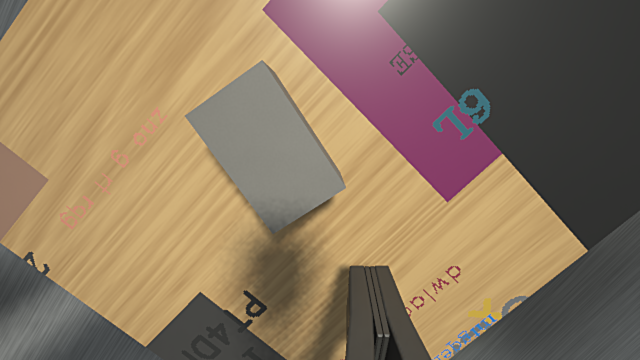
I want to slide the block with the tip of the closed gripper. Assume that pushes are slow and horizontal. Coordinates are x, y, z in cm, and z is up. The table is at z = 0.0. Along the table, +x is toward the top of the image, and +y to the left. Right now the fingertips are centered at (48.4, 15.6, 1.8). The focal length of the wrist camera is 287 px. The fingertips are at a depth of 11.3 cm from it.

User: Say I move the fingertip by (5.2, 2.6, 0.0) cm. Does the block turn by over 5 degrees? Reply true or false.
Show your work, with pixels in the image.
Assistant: The push goes from (366, 286) to (299, 156).
In the image, it goes mostly up.
The center of mass is at (273, 148).
The push's line passes right of the center of mass.
Pushing up, right of the center of mass, turns it counterclockwise.
Answer: true
